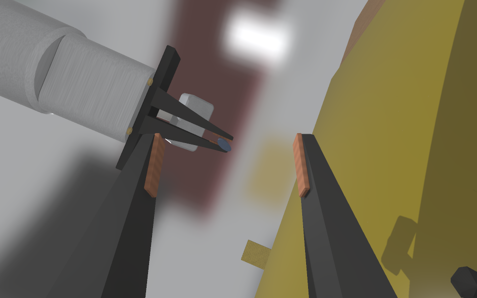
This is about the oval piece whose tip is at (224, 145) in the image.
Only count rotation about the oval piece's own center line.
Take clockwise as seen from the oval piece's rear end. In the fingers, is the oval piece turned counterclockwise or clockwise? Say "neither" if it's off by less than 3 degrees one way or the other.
counterclockwise
